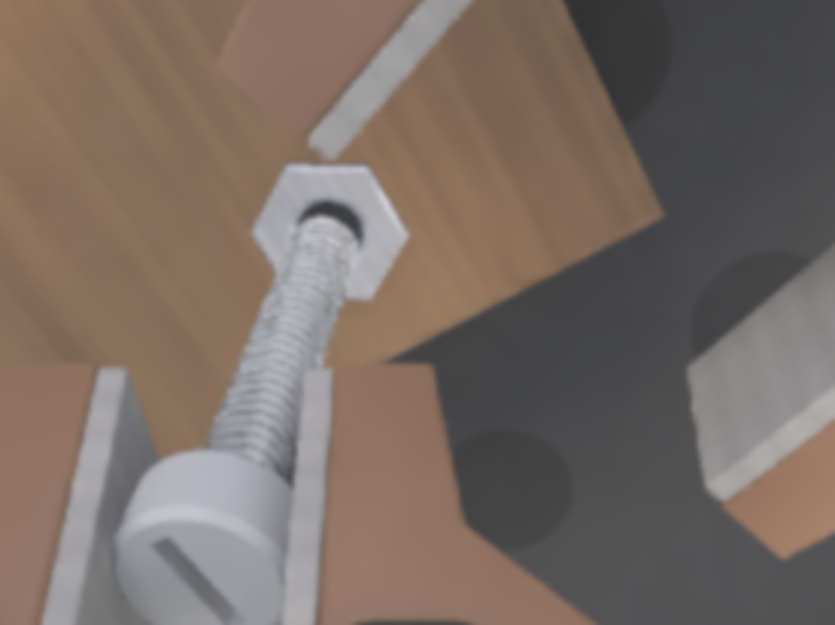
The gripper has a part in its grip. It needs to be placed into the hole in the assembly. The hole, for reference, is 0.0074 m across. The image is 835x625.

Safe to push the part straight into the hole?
No. Tilt the part's back end 11° towards the camera, pivoting on its tip. Shift the part 6.2 mm away from the camera. Then guide it straight in.
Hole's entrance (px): [329, 236]
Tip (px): [325, 245]
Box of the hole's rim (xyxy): [294, 202, 363, 268]
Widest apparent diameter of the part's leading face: 66 px
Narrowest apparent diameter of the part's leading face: 56 px
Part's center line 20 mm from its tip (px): [279, 370]
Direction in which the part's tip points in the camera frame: [0.09, -0.62, 0.78]
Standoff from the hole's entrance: 22.1 mm
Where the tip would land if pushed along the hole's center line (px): [345, 182]
